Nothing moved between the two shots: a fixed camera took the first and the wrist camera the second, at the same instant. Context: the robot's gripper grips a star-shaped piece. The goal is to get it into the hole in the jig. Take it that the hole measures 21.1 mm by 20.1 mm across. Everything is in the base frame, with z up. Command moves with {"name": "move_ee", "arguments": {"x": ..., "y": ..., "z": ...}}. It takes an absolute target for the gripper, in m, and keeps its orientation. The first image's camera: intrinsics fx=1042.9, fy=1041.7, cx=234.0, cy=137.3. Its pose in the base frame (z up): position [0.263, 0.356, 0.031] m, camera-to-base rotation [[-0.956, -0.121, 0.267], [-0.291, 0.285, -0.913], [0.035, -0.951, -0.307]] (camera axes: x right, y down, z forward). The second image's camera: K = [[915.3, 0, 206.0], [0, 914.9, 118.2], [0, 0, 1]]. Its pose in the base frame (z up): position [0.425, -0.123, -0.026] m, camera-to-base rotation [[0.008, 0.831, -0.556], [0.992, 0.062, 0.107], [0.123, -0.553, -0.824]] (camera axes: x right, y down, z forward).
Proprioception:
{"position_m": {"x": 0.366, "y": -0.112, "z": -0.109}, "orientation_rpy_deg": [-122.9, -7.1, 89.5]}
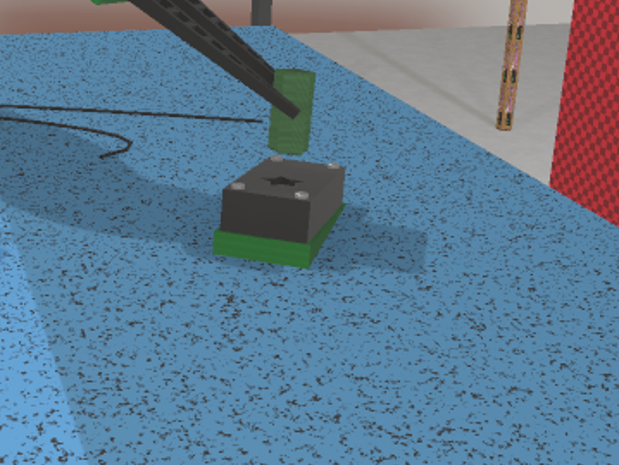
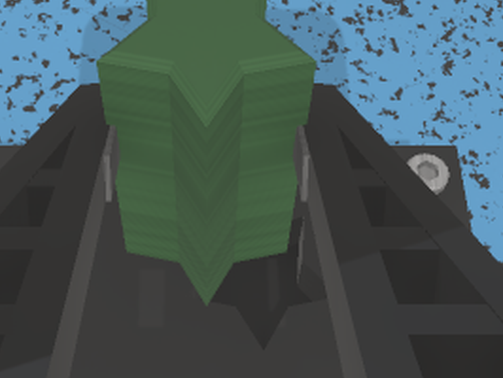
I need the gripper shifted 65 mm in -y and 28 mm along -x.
{"name": "move_ee", "arguments": {"x": 0.338, "y": -0.177, "z": -0.109}}
